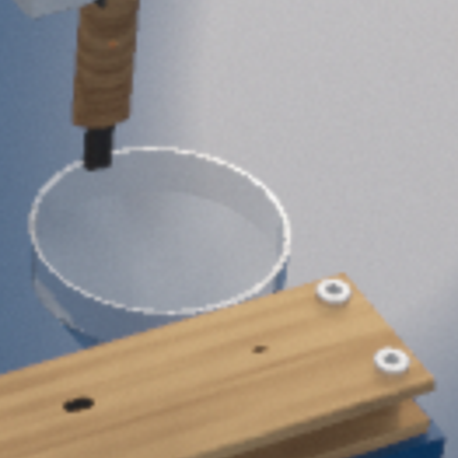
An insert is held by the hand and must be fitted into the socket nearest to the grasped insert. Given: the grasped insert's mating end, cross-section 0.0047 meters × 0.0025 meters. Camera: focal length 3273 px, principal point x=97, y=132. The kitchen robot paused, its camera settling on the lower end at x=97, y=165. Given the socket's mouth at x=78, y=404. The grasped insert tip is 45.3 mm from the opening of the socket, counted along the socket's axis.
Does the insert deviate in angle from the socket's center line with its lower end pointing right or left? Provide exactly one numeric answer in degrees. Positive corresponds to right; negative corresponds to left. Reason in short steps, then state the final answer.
Lower end at x=97, y=165
30 mm back along its center line: x=109, y=8
If it were straight, that would be at x=106, y=10
The difference has a component of 2.5 px right
At about 6.61 px/mm, that's 2.5 / 6.61 = 0.4 mm
Its top leans asin(0.4 / 30) = 1° that way, so its lower end points left
Answer: -1
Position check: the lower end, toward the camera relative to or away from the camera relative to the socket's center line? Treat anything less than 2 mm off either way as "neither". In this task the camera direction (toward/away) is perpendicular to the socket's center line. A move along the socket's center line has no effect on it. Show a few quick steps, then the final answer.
Lower end at x=97, y=165, socket at x=78, y=404
Gap along the axis ≈ 45.3 mm
Pushed straight in, it lands at x=83, y=379
Its miss has a component of 25.4 px away from the camera
Scale that way ≈ 4.1 px/mm
Offset = 25.4 / 4.1 = 6.2 mm
Answer: away
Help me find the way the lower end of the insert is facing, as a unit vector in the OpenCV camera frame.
[-0.06, 0.80, 0.60]
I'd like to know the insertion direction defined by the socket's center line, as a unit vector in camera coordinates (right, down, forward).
[-0.05, 0.79, 0.61]
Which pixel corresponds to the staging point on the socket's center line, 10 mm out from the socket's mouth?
x=81, y=359
